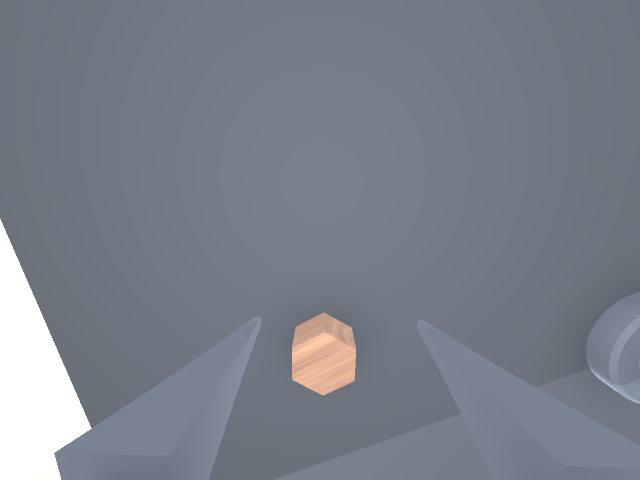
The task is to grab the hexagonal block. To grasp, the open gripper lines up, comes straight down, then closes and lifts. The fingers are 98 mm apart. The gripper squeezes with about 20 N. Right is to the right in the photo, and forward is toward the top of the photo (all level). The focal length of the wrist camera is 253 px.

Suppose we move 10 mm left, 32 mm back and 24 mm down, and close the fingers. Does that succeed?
Yes.
